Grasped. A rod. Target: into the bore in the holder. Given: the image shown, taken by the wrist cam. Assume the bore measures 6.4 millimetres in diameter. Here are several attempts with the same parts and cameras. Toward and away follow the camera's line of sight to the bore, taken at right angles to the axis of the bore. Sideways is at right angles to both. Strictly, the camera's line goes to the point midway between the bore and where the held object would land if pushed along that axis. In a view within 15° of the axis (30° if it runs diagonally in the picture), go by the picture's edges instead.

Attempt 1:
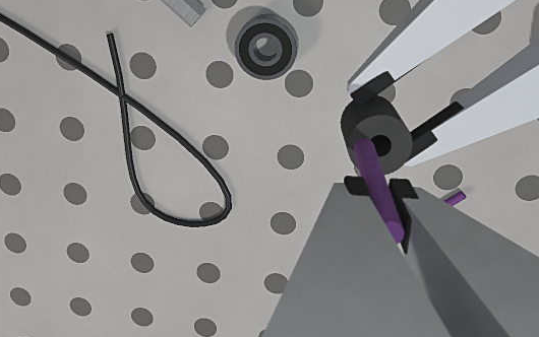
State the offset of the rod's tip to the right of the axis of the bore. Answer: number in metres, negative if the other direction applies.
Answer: -0.0040
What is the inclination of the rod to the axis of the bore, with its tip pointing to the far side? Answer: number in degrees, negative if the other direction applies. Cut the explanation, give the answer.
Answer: -1
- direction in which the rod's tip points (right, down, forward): [0.08, -0.37, 0.93]

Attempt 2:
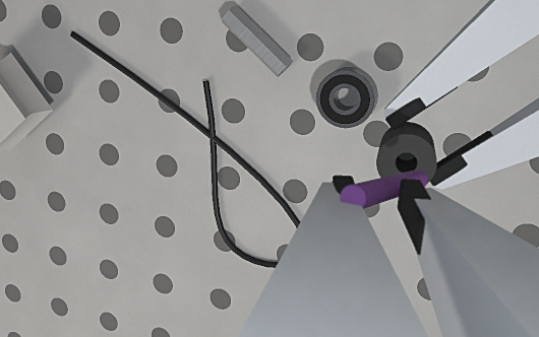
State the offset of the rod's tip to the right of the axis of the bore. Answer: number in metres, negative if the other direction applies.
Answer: +0.0032
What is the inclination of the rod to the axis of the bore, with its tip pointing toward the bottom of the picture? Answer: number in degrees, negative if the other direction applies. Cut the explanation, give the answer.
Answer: +8
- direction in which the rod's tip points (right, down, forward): [0.51, -0.05, 0.86]

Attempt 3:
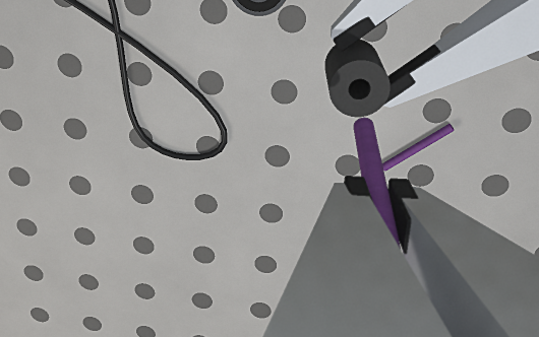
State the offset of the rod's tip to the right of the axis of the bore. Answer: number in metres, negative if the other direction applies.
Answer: -0.0018
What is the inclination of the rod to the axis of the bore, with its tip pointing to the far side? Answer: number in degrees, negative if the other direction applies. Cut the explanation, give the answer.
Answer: -8
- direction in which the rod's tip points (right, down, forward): [0.06, -0.58, 0.81]

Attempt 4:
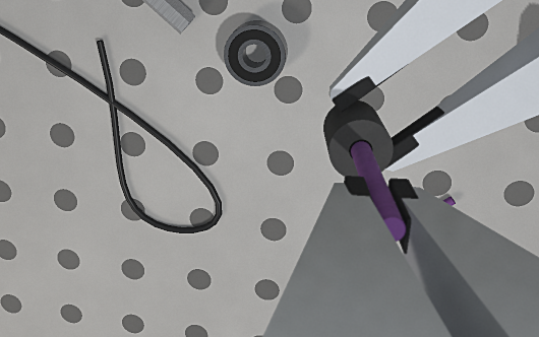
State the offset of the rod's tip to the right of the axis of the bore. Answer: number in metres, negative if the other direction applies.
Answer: 0.0000
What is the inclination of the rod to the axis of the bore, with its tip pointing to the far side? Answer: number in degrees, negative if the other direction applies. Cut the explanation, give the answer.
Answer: 0
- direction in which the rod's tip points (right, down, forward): [0.06, -0.33, 0.94]

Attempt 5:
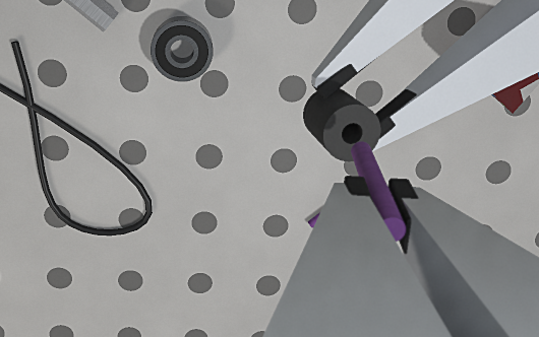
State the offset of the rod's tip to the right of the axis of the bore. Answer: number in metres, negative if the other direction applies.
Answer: -0.0017
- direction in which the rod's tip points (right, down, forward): [0.06, -0.33, 0.94]
